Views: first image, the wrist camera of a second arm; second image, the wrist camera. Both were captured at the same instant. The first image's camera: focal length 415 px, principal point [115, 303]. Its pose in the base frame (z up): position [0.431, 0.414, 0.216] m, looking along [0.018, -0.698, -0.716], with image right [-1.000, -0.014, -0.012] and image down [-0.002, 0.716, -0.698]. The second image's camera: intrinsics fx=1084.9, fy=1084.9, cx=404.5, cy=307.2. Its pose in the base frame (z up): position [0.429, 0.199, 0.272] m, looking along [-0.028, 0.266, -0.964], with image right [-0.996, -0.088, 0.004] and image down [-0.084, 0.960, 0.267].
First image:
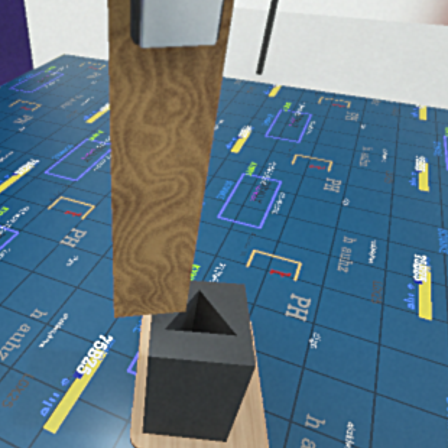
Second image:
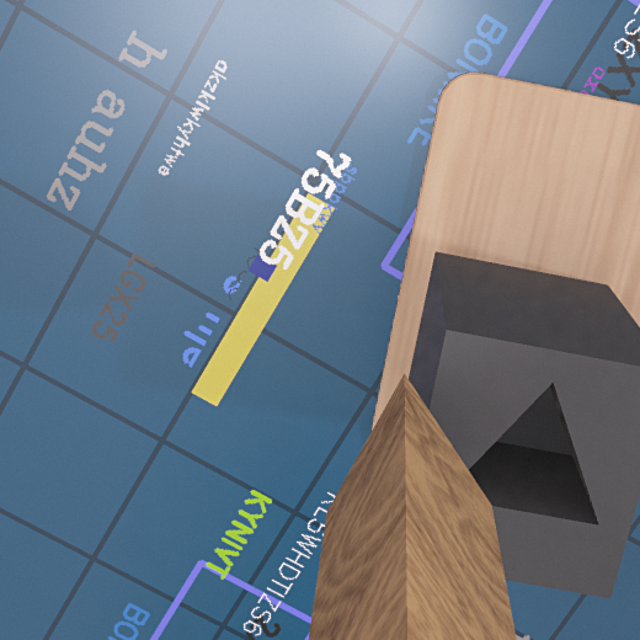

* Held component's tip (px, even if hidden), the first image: [146, 301]
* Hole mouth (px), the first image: [200, 317]
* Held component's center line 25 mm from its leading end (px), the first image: [149, 259]
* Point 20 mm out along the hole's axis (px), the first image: [206, 285]
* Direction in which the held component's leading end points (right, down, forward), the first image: [0.01, 0.70, 0.72]
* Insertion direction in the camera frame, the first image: [0.01, 0.70, 0.72]
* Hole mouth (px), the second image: [531, 469]
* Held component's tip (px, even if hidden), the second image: [407, 461]
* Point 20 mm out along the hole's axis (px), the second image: [544, 514]
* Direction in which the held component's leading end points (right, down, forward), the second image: [0.00, -0.27, 0.96]
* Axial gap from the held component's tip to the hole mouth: 8 mm
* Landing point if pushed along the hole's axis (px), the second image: [407, 446]
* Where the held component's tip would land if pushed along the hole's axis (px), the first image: [145, 313]

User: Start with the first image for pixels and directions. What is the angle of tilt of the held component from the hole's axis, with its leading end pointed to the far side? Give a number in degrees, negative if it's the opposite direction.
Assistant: 0

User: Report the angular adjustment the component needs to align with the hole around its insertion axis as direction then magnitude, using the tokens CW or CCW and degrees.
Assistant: CW 13

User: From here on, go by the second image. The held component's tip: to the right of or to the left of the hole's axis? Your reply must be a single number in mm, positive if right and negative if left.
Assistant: -24

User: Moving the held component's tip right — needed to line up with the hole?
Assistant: Yes

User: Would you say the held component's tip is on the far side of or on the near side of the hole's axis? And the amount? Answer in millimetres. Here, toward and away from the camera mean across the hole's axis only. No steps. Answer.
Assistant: 9 mm to the near side

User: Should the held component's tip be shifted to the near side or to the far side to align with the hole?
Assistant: Far side
